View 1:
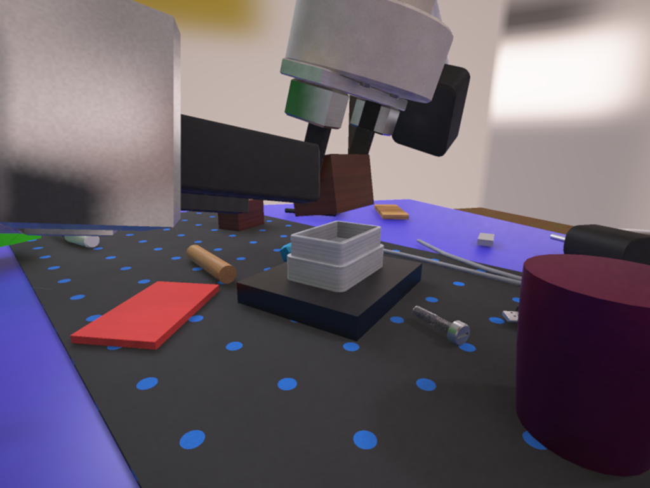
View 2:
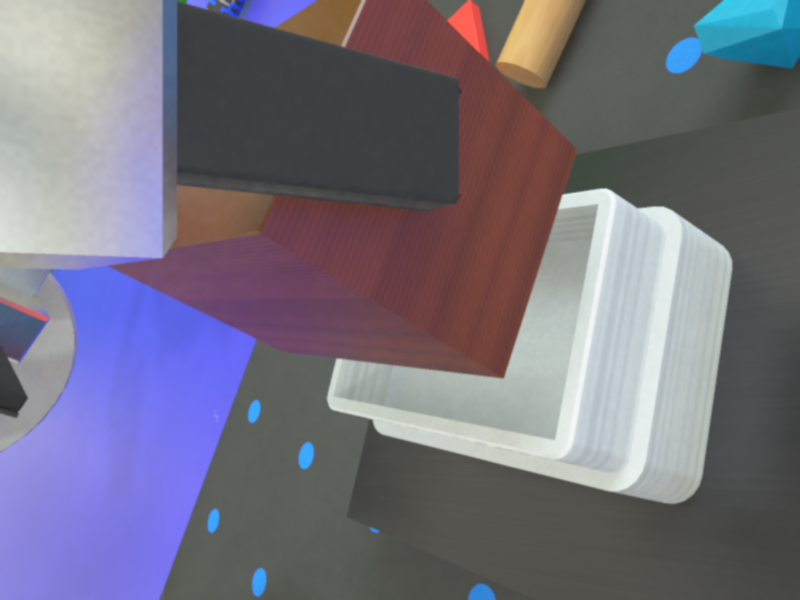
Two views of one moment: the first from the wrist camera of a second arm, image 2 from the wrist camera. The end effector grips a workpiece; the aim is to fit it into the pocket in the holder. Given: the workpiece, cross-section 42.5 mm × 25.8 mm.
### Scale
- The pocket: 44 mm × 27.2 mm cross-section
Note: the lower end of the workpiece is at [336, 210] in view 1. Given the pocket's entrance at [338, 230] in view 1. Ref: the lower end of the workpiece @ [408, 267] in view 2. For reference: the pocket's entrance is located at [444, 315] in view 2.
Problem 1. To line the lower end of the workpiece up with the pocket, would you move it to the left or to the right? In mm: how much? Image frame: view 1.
Right, 1 mm

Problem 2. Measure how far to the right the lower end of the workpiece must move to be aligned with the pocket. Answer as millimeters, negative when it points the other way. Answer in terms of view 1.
1

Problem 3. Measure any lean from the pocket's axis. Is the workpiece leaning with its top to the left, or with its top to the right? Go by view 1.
Top to the left

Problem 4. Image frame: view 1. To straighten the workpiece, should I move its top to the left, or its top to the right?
Top to the right

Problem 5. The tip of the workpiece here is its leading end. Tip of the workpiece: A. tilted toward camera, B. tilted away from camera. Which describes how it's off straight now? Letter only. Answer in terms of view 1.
A

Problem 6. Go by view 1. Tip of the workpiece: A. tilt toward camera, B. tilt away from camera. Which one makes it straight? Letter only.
B

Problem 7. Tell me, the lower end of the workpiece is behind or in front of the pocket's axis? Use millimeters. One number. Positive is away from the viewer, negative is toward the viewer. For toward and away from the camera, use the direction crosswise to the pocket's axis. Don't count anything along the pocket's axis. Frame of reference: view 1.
5

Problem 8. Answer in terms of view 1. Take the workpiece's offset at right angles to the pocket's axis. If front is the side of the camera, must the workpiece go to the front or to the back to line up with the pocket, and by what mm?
To the front, 5 mm.

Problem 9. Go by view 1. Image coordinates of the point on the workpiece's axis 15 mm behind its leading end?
[333, 182]

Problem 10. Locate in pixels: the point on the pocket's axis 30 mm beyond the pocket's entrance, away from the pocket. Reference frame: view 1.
[339, 174]

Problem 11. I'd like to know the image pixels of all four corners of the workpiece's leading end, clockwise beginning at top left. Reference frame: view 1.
[295, 216], [336, 207], [374, 204], [337, 214]

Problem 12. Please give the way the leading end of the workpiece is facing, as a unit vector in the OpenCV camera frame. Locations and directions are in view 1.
[0.12, 0.98, 0.17]

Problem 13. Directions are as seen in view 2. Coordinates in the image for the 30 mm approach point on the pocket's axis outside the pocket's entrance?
[250, 241]

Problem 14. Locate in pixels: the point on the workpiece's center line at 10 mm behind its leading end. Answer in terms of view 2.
[348, 227]

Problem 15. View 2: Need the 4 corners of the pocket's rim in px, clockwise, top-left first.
[372, 233], [598, 203], [555, 440], [333, 396]

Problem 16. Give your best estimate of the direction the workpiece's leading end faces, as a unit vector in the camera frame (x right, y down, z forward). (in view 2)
[0.70, 0.43, 0.56]

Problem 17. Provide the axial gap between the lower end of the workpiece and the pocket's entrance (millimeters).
10 mm

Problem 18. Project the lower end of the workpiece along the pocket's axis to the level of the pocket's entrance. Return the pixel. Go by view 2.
[467, 291]

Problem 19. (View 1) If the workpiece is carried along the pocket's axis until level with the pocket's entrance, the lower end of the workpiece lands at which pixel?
[336, 228]
